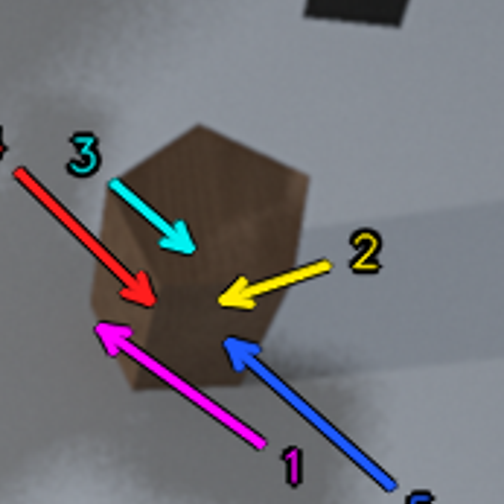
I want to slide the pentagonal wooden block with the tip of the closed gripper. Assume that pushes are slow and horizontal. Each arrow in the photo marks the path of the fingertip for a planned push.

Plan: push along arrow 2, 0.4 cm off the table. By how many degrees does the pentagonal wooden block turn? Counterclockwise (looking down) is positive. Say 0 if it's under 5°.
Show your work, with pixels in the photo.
The push goes from (326, 265) to (224, 300).
In the photo, it goes mostly left.
The center of mass is at (193, 271). Projected to the push's height, it's at (179, 314).
The push's line passes through the center of mass.
Pushing left, through the center of mass, slides it with almost no turn.
Answer: 0
